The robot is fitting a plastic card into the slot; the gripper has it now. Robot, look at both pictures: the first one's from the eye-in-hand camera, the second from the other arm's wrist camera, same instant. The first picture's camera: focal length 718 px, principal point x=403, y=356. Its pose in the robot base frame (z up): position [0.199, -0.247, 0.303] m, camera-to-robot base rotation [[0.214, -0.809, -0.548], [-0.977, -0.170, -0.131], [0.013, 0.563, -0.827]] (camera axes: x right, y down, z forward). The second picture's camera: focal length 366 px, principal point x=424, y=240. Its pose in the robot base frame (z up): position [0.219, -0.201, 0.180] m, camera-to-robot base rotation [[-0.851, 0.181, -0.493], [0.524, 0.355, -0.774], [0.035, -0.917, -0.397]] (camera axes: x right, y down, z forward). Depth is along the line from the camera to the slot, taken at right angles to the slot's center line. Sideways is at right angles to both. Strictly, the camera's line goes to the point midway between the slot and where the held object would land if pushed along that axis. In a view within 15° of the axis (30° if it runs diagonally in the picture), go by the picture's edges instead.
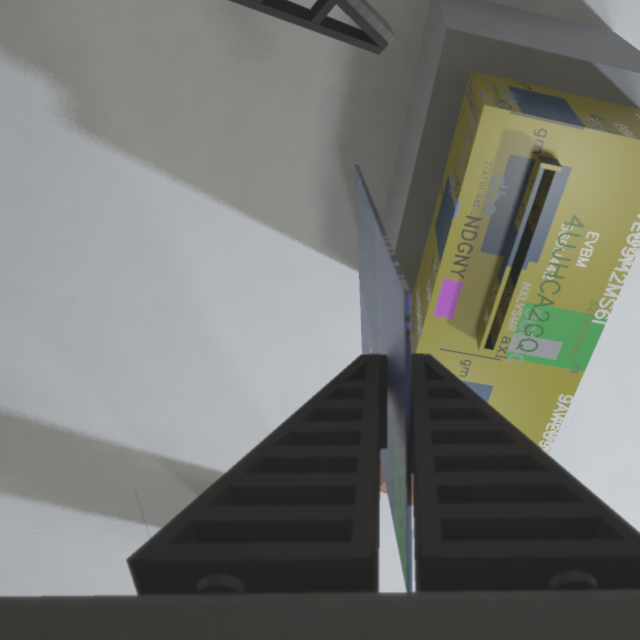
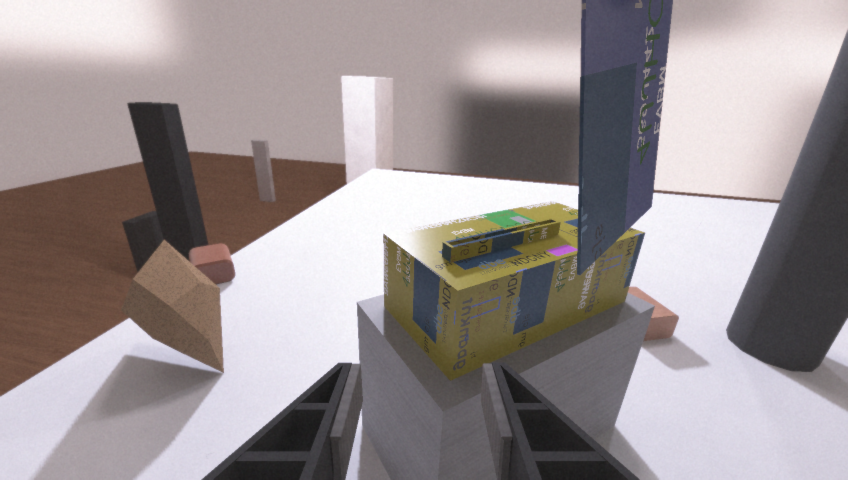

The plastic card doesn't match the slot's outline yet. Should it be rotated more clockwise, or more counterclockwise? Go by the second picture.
It should be rotated more clockwise.
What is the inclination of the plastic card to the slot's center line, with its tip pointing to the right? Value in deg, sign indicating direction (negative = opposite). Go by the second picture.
10
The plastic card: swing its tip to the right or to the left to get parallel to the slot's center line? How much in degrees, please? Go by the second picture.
10° left
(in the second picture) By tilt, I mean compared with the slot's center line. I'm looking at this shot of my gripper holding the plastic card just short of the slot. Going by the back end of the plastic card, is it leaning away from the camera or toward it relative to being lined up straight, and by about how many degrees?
Toward the camera, 4°
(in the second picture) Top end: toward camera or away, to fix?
away
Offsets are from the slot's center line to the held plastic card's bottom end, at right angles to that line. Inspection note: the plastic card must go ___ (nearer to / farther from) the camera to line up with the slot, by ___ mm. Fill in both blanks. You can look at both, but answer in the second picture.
Farther from, 23 mm
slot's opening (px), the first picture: x=517, y=266
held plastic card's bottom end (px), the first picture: x=360, y=271
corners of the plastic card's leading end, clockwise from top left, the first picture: x=354, y=170, x=358, y=169, x=365, y=360, x=362, y=360
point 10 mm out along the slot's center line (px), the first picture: x=522, y=283
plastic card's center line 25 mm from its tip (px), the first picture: x=369, y=308
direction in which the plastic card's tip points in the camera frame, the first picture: [-0.14, -0.44, 0.89]
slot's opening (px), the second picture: x=506, y=231
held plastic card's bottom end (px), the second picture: x=619, y=236
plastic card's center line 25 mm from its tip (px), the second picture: x=625, y=154
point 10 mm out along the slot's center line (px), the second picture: x=509, y=207
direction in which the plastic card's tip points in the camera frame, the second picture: [0.15, 0.90, 0.40]
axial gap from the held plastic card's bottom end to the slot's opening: 13 mm
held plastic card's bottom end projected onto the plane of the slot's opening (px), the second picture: x=609, y=274
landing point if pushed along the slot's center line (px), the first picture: x=362, y=248
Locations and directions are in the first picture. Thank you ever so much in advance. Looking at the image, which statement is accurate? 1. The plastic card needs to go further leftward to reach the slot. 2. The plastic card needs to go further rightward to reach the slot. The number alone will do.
2
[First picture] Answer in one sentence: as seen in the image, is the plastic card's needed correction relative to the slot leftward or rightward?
Its needed correction is rightward.
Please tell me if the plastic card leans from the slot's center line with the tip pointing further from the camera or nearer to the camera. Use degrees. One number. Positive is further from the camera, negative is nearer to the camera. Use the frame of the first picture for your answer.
7
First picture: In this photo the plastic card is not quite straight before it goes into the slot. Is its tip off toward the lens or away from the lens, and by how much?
Away from the lens, 7°
